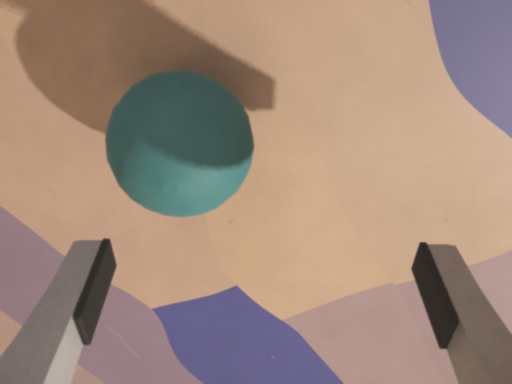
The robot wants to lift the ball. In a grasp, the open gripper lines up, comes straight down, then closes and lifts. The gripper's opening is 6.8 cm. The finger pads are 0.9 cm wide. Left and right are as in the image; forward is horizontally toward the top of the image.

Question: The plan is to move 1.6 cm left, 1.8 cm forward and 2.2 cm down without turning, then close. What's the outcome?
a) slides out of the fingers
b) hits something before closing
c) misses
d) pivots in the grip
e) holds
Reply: e
